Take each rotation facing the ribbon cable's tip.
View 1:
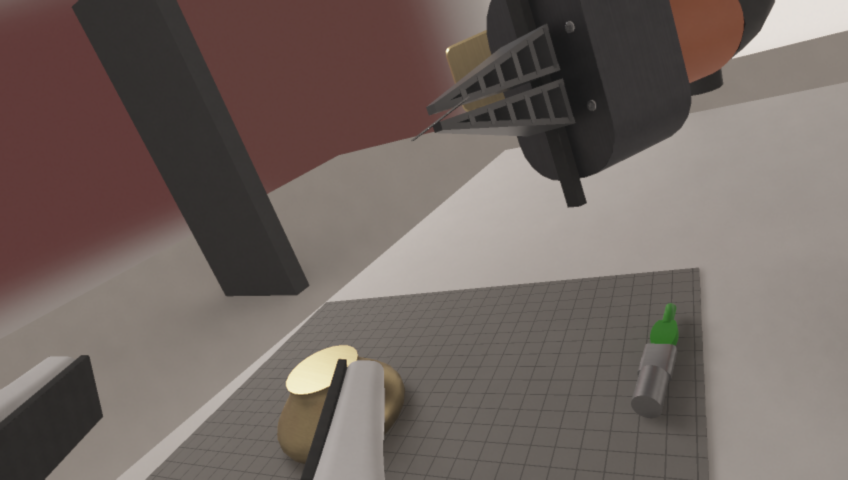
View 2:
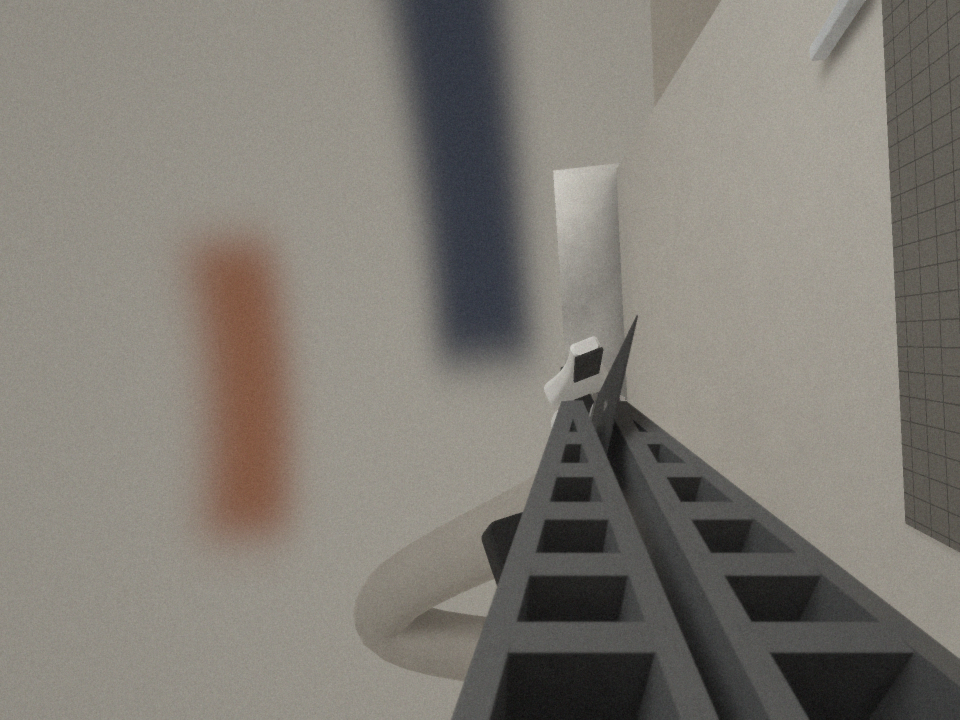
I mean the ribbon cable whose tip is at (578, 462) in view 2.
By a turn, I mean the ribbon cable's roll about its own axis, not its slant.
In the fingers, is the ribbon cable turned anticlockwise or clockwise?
Anticlockwise
